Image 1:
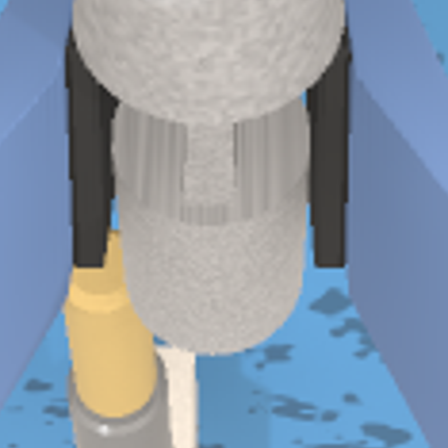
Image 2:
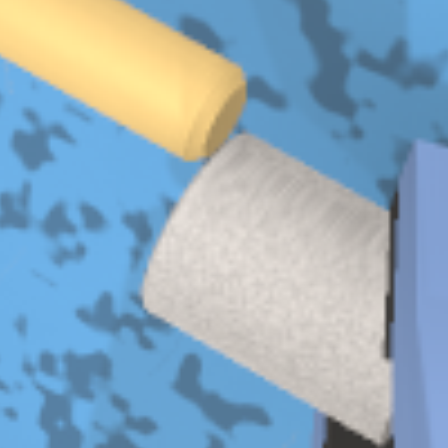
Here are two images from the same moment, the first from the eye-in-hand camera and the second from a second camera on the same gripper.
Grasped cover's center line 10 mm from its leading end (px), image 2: (307, 283)
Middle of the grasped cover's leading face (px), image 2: (196, 220)
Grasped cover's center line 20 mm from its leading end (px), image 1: (211, 141)
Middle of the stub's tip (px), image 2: (225, 121)
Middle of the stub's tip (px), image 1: (101, 263)
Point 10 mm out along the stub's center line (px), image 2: (343, 187)

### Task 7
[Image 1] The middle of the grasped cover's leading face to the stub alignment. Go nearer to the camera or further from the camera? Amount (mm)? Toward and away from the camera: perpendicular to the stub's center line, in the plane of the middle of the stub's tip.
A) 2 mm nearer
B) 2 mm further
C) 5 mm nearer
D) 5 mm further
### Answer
B

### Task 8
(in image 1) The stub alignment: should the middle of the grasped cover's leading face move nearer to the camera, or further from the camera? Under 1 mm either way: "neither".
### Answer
Further
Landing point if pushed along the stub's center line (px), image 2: (194, 219)

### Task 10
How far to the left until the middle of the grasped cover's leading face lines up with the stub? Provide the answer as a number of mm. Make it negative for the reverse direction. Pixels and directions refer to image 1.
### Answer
10
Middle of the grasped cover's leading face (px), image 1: (214, 269)
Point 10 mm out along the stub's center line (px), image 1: (94, 203)
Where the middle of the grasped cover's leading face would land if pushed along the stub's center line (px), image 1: (214, 269)

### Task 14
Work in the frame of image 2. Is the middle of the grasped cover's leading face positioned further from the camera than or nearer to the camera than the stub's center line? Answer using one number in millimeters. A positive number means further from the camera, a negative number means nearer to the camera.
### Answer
6

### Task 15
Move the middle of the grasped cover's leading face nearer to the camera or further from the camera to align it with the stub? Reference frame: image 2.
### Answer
Nearer
